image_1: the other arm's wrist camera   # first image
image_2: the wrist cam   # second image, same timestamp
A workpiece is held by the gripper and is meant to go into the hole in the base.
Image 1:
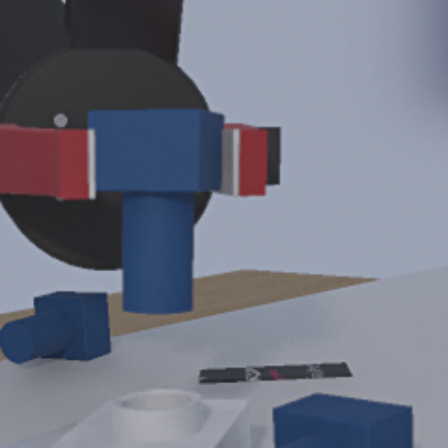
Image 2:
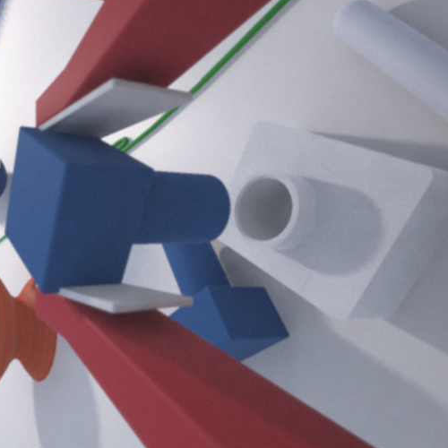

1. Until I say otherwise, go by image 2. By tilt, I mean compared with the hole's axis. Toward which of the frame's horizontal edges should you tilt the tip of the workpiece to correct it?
Toward the bottom edge
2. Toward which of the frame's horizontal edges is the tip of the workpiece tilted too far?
Toward the top edge
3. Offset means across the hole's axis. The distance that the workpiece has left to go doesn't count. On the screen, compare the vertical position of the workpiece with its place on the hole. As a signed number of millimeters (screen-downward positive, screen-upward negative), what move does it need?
-1.9 mm
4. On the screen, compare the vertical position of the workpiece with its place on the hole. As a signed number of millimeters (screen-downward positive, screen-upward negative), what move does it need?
-1.9 mm
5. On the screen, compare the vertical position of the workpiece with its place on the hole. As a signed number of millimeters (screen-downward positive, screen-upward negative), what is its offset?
+1.9 mm
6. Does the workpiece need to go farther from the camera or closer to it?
Farther from the camera, by 1.4 mm.
